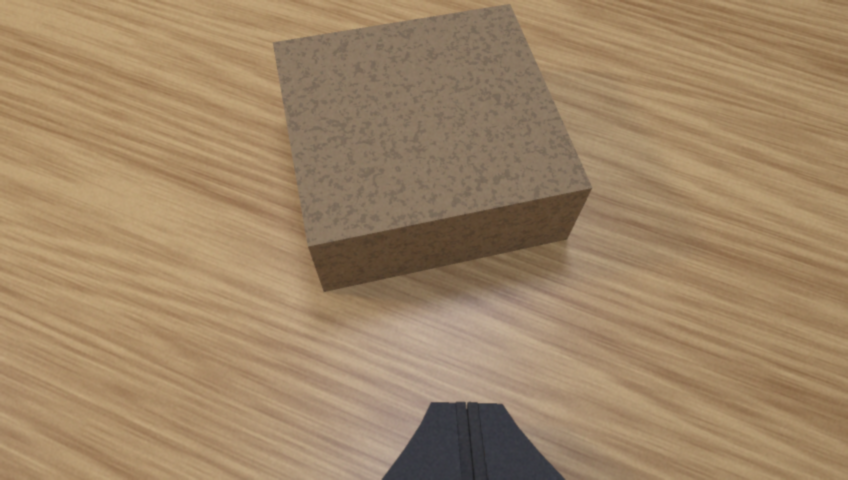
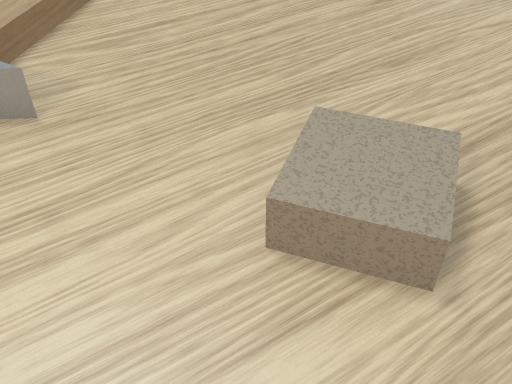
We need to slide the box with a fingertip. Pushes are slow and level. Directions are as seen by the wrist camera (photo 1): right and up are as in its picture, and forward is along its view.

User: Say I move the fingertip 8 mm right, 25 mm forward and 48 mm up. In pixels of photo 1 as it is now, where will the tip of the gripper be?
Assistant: (489, 200)

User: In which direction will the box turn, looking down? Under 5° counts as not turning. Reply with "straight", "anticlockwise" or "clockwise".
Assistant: anticlockwise
